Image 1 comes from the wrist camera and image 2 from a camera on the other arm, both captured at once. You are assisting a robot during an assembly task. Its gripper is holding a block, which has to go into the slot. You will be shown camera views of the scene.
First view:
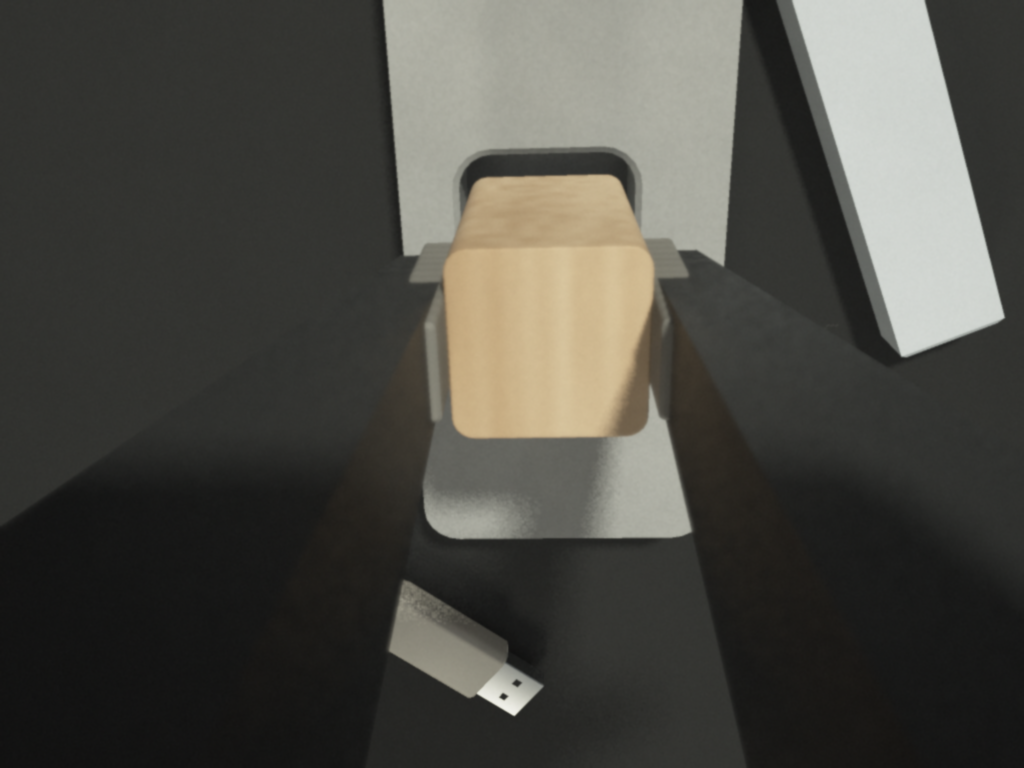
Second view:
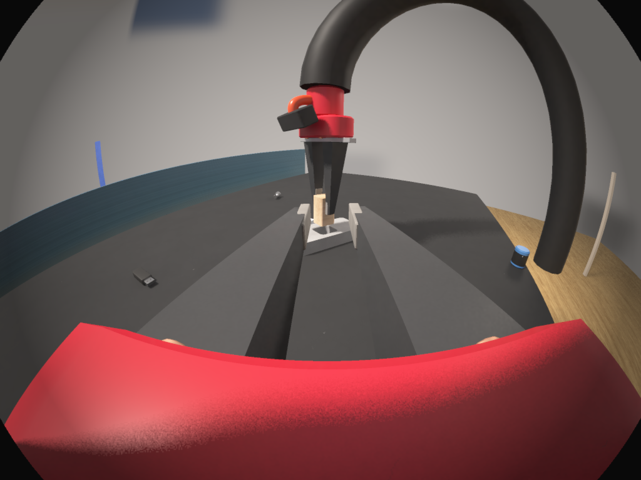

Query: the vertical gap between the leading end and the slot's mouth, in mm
11.2 mm
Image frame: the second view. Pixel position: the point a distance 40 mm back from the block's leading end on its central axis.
[324, 197]
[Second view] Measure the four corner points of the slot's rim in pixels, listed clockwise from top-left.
[311, 228], [326, 224], [338, 230], [322, 234]
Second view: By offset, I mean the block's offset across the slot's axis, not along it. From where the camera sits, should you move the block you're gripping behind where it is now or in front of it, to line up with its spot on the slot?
Behind
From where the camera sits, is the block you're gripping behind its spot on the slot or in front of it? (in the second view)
In front
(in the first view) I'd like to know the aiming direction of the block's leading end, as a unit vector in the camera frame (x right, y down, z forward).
[0.03, -0.41, 0.91]
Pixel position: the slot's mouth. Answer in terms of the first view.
[547, 242]
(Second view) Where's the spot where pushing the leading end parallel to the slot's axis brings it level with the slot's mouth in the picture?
[323, 229]
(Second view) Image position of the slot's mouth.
[324, 229]
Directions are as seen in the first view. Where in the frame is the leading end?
[547, 250]
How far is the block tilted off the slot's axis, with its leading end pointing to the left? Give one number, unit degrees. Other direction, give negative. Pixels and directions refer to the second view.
0
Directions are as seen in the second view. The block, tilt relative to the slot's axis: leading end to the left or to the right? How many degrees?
0°
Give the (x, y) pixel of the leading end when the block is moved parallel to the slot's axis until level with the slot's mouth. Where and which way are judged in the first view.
[547, 233]
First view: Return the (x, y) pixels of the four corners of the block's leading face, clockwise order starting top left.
[469, 177], [623, 174], [620, 319], [476, 321]
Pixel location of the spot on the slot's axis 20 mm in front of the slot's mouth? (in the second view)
[324, 217]
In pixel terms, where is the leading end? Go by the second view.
[323, 222]
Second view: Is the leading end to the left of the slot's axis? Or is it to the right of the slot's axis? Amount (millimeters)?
left, 1.3 mm
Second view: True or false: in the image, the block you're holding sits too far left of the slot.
True
